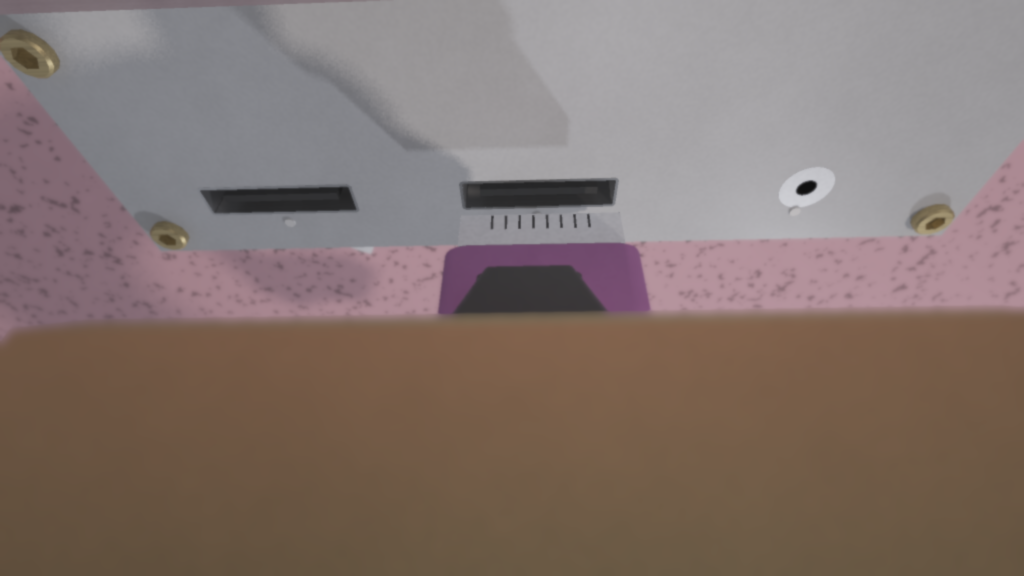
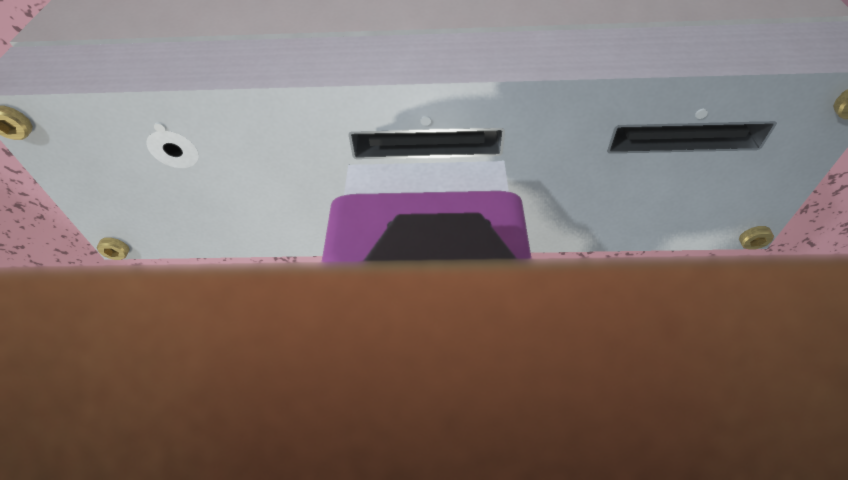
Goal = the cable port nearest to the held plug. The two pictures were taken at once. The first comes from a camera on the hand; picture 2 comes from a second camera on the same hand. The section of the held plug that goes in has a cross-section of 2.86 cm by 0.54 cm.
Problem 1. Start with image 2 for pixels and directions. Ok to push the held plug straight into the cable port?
Yes. It's lined up and straight, so guide it straight in.
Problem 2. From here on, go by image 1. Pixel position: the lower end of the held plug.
(539, 223)
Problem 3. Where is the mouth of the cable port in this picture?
(538, 194)
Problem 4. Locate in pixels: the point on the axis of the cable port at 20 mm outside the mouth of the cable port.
(541, 271)
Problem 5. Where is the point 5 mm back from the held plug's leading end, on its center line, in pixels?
(540, 243)
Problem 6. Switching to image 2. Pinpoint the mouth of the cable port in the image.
(426, 144)
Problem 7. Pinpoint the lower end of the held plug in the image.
(426, 172)
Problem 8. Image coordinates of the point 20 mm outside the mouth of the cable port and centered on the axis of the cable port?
(426, 220)
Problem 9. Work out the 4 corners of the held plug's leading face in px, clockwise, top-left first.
(348, 163), (504, 160), (501, 181), (352, 184)
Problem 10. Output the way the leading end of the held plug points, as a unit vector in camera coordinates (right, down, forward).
[0.00, -0.77, 0.64]
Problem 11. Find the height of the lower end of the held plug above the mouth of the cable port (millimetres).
8.3 mm
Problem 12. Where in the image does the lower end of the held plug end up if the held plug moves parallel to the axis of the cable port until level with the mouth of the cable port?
(426, 143)
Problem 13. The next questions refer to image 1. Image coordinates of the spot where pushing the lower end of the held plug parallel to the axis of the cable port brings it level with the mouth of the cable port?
(538, 194)
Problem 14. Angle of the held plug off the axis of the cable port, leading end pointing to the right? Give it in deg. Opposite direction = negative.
0
